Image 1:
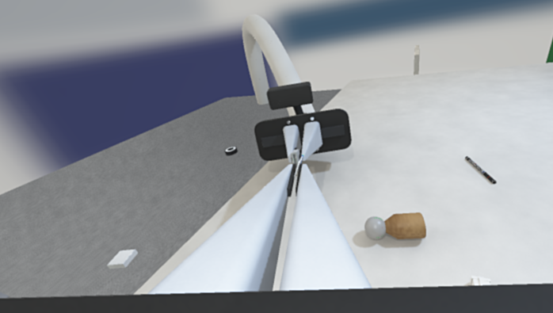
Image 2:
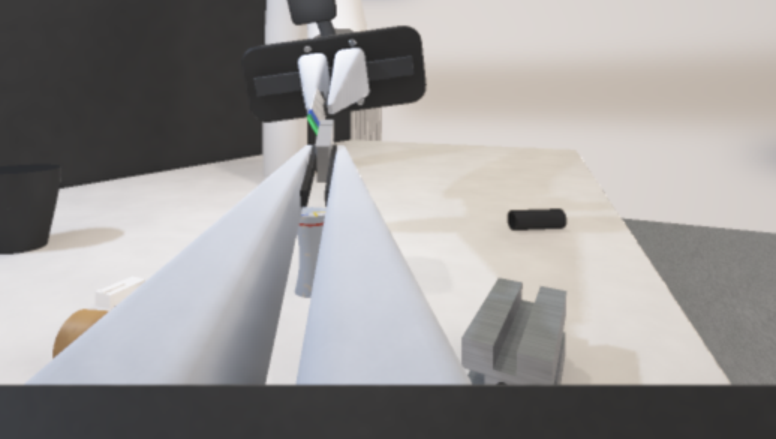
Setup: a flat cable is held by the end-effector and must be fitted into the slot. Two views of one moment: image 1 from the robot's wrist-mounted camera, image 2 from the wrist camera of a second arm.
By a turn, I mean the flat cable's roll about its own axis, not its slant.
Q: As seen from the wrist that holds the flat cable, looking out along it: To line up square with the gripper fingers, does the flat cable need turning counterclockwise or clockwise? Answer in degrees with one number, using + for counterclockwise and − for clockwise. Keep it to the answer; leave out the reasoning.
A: 19
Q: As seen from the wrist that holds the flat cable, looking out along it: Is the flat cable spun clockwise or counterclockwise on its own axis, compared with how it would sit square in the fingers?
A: clockwise
